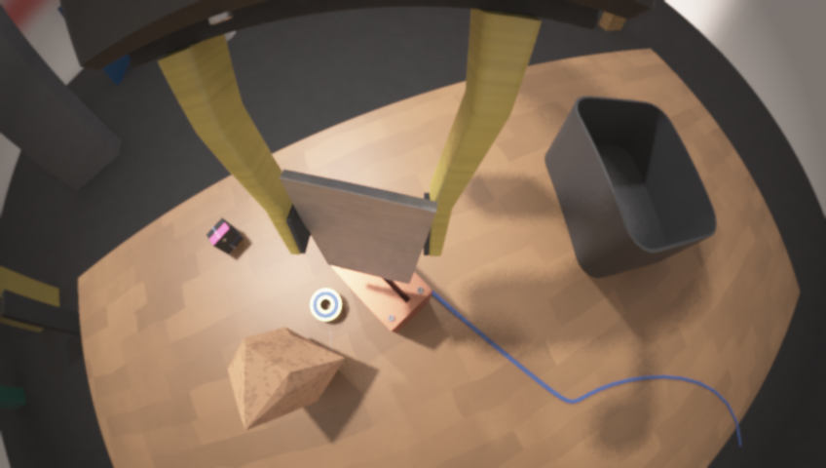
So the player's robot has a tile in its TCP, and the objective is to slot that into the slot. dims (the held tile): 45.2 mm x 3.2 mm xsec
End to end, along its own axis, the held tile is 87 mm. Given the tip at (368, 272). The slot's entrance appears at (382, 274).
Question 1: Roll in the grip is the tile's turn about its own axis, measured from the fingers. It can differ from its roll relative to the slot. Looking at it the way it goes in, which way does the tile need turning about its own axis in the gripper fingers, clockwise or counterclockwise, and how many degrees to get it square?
11° counterclockwise
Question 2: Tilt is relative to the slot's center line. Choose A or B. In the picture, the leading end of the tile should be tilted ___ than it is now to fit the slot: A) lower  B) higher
B
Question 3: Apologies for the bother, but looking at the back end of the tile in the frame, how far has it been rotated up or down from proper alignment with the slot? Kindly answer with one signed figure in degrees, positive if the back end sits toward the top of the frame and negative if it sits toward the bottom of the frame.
+2°
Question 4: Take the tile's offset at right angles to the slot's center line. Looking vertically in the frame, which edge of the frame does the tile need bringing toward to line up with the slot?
The top edge
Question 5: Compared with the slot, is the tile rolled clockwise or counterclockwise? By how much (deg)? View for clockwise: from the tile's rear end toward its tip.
34° counterclockwise
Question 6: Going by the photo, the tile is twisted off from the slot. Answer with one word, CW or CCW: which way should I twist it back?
CW
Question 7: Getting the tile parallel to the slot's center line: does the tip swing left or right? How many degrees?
6° right
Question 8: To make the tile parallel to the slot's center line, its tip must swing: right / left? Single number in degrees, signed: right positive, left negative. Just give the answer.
6
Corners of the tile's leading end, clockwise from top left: (329, 259), (410, 278), (409, 284), (328, 264)
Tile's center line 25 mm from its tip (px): (366, 258)
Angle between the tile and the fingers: 19°
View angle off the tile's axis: 15°
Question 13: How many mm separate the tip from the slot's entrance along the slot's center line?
Hard to tell from nearly end-on: about 16 to 36 mm. A look from the side would help.
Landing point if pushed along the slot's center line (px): (375, 282)
